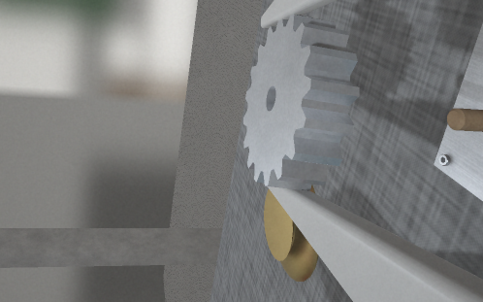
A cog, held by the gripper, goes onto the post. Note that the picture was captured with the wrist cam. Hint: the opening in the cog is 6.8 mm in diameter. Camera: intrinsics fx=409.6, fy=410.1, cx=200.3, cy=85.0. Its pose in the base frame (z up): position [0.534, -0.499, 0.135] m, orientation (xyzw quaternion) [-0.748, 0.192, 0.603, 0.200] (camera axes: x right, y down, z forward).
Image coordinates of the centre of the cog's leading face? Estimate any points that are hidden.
[310, 104]
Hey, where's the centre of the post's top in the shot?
[453, 119]
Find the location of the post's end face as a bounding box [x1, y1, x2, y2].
[446, 110, 460, 127]
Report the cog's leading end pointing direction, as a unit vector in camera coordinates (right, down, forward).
[0.97, 0.16, 0.18]
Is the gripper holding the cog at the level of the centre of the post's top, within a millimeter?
no
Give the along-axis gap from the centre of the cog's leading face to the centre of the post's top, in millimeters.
41.9
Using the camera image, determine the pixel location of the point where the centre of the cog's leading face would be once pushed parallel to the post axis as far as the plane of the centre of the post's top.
[444, 113]
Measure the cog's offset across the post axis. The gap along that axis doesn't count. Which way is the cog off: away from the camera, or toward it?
away
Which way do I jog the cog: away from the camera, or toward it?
toward
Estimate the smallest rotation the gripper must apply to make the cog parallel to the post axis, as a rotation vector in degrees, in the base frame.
[5, -2, 0]
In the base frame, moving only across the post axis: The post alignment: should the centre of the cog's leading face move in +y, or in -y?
-y
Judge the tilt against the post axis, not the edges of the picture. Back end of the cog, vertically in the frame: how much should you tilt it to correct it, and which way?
5°, down
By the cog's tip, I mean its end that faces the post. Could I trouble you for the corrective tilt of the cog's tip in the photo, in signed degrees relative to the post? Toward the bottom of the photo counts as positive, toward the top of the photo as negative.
-5°
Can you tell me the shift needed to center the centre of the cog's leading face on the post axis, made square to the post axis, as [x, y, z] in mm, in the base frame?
[2.1, -3.0, 0.0]
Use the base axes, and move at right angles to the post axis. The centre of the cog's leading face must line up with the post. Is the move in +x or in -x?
+x
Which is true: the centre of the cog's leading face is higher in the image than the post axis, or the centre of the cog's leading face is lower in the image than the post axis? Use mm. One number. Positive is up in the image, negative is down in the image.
1.5
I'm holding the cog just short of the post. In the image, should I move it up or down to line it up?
down
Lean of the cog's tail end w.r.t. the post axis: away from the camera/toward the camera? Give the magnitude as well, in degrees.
0°
